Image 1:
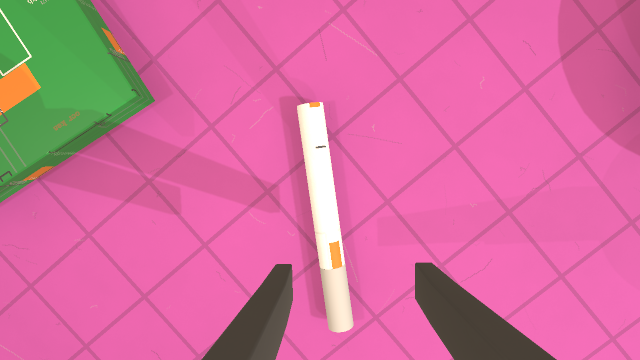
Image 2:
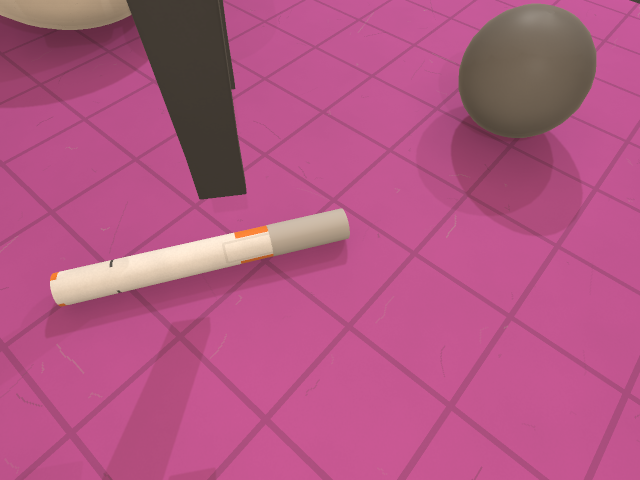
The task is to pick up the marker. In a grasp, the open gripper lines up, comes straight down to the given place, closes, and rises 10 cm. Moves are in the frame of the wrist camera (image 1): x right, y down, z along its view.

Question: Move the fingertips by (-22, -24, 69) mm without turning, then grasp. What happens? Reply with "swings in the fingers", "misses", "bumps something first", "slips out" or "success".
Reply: success

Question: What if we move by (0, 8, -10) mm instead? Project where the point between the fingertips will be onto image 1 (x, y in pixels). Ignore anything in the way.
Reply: (355, 309)

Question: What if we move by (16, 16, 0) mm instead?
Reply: (390, 319)
